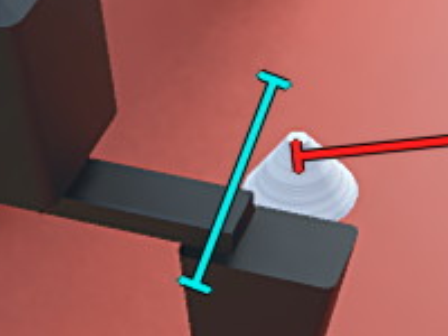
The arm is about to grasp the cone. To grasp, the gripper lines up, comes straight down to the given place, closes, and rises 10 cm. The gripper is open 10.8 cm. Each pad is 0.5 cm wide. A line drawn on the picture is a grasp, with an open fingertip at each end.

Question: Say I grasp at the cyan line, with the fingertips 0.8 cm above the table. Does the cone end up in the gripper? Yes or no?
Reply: No
